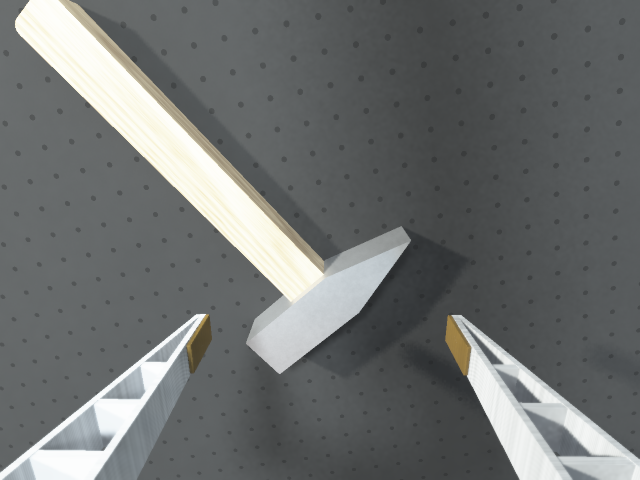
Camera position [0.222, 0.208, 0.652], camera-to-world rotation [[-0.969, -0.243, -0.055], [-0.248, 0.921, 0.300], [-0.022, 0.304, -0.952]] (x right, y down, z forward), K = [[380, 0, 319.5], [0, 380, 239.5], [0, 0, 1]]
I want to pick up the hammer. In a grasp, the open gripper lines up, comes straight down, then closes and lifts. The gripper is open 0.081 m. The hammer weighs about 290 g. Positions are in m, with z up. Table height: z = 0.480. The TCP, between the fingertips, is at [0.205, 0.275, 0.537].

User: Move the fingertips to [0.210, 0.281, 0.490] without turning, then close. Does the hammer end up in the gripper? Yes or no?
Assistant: Yes

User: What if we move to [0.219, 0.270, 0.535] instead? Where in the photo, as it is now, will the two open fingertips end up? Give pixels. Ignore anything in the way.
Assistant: [175, 303] and [410, 304]

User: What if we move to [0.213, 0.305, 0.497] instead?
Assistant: [207, 332] and [381, 333]

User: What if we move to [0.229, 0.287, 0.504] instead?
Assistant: [174, 299] and [360, 299]

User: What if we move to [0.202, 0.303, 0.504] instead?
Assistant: [228, 344] and [408, 345]
